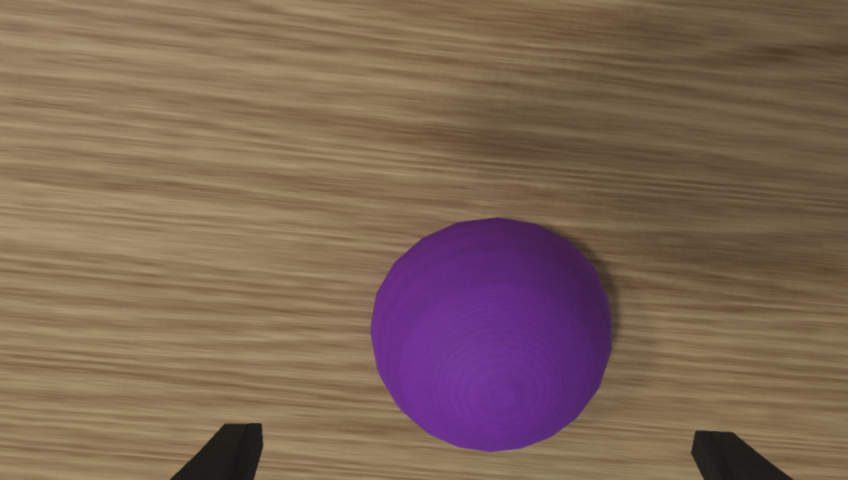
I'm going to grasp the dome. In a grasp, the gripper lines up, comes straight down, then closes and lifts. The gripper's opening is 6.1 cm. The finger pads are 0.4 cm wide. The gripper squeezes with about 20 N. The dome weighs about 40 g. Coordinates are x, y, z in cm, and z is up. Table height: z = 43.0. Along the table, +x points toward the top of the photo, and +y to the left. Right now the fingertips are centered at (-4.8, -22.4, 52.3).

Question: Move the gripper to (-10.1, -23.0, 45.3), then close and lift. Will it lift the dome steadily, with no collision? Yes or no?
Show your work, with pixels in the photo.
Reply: Open fingertips: (355, 434) and (600, 438)
Their height above the table: 2.3 cm
Way in: clear.
The fingers overlap it by 0.5 cm from their tips.
They meet a corner or a slope.
That's too steep for friction to hold.
Answer: No
